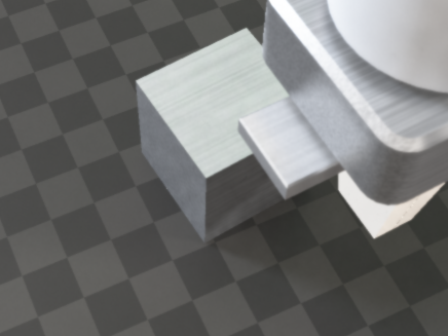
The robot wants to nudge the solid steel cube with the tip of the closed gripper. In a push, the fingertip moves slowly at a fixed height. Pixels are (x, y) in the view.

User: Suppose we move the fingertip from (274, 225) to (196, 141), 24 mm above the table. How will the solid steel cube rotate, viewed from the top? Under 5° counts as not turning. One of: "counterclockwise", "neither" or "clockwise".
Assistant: clockwise
